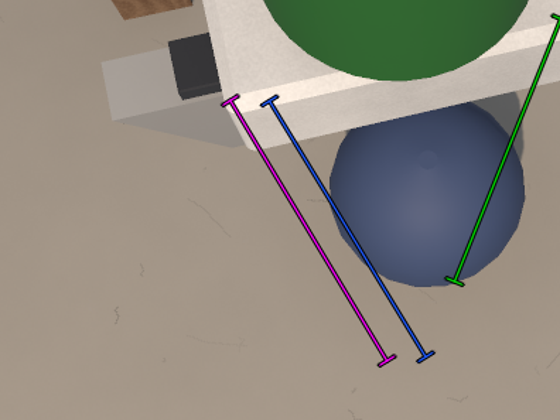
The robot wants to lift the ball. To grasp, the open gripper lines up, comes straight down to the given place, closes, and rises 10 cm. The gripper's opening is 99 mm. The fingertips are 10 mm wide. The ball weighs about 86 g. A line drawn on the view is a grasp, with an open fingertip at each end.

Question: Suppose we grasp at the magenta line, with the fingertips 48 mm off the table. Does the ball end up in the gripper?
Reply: No.
